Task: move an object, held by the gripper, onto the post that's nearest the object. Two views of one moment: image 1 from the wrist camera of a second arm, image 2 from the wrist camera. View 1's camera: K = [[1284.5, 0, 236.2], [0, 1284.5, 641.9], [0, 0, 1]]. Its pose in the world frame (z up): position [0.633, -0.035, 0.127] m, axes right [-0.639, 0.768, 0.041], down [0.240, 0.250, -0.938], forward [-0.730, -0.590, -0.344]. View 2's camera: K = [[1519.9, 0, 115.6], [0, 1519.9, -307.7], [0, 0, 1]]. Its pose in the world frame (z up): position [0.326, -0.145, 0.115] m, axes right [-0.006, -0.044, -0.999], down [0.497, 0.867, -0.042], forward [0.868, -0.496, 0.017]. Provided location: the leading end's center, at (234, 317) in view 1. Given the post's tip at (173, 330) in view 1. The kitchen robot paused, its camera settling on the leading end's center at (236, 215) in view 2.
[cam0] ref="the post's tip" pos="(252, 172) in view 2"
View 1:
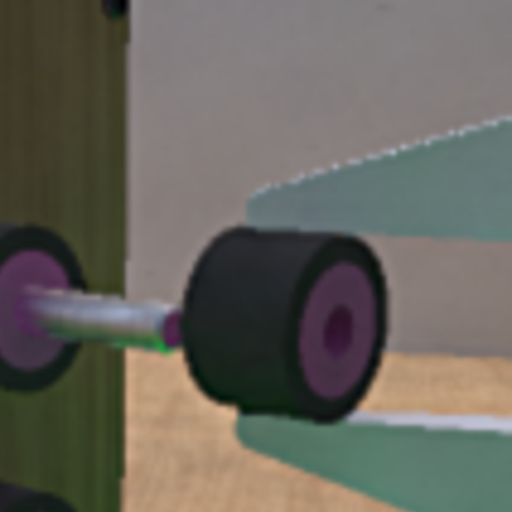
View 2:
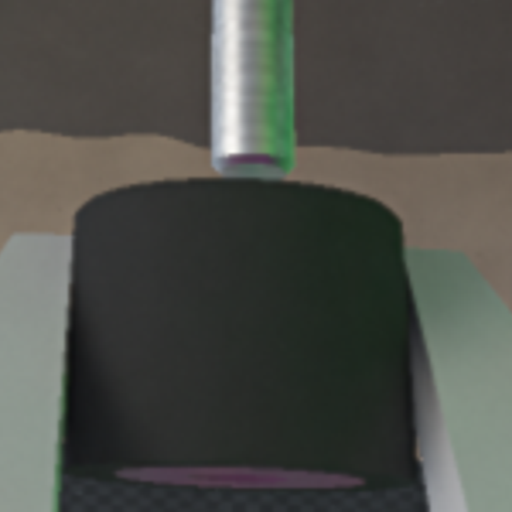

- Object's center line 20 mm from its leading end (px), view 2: (238, 467)
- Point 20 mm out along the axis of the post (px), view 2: (253, 402)
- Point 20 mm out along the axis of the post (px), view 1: (272, 343)
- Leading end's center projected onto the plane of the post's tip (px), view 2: (236, 148)
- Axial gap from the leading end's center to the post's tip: 5.9 mm
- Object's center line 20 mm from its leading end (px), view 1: (334, 331)
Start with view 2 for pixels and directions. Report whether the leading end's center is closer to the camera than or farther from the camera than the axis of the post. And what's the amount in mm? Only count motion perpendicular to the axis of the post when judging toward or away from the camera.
Closer, 8.4 mm
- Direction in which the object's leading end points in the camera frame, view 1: [-0.78, -0.25, 0.57]
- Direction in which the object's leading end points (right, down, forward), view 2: [0.03, -0.86, 0.52]
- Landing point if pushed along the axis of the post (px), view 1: (206, 313)
